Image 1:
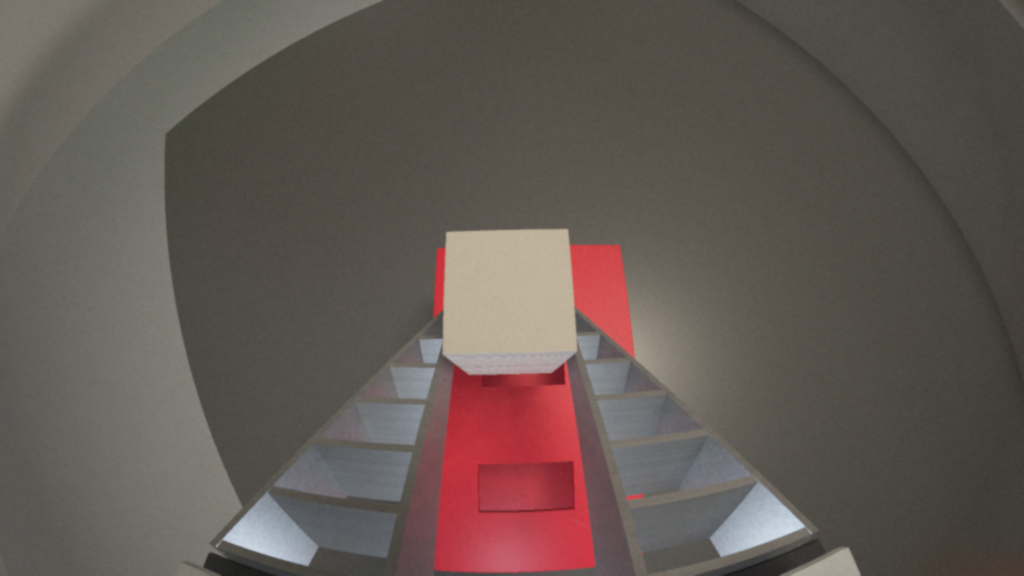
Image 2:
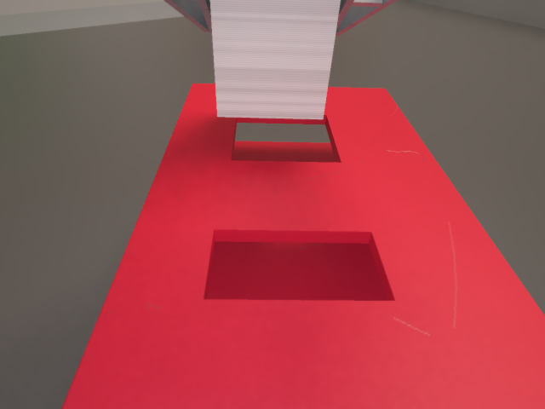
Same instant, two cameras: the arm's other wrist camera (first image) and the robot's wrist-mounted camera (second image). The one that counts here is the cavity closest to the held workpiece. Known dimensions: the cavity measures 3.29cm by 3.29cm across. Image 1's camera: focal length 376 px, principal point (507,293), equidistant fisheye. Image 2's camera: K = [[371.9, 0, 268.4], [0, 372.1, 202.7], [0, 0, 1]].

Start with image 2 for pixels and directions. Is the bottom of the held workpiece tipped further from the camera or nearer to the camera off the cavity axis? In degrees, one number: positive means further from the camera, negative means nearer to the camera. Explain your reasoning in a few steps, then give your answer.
Bottom at (269,94)
20 mm back along its center line: (272,27)
If it were straight, that would be at (272,25)
The difference has a component of 1.1 px nearer to the camera
At about 0.87 px/mm, that's 1.1 / 0.87 = 1.3 mm
Its tail end leans asin(1.3 / 20) = 4° that way, so its bottom points further from the camera
Answer: 4
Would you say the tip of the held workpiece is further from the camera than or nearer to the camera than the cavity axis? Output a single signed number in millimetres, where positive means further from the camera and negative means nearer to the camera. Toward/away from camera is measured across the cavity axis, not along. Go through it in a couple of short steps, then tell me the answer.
Image 2: bottom at (269,94), cavity at (283,135)
Image 1: bottom at (509,333), cavity at (522,345)
Let g be the gap along the axis, d the offset away from image 2's camera, and s the offset to the right in image 2
s ≈ -5.2 mm
In image 2 it looks 12.2 mm out along the axis: 0.89 g + 0.46 d + 0.01 s = 12.2
In image 1 it looks 3.8 mm out along the axis: 0.22 g + 0.97 d + 0.09 s = 3.8
Solving: g = 13.0 mm, d = 1.4 mm
Answer: 1.4
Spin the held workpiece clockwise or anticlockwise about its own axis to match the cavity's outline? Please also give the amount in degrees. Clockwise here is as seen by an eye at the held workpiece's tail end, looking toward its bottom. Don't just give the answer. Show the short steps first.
Across its bottom, its midline runs from (221,93) to (317,96)
Matched to the cavity, that would run from (221,93) to (317,96)
So it's rolled about 0°
Answer: 0°
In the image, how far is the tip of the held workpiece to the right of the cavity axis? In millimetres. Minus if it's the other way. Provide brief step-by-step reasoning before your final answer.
Bottom at (269,94), cavity at (283,135)
Gap along the axis ≈ 13.0 mm
Pushed straight in, it lands at (268,132)
Its miss has a component of 15.6 px to the left
Scale that way ≈ 3.0 px/mm
Offset = 15.6 / 3.0 = 5.2 mm
Answer: -5.2
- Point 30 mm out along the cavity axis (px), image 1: (525,325)
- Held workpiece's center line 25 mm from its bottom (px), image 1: (509,318)
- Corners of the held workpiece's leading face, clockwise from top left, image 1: (469,295), (547,294), (551,372), (469,374)
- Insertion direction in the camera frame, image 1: [0.01, 0.35, 0.93]
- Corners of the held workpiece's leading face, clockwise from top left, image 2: (225,74), (312,76), (323,119), (217,117)
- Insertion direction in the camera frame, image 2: [-0.03, 0.79, 0.62]
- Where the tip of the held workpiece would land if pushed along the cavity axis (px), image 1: (509,341)
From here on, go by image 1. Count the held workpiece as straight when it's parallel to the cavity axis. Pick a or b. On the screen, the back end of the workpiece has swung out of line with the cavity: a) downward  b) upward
a
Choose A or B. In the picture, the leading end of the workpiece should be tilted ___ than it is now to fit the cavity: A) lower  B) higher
A
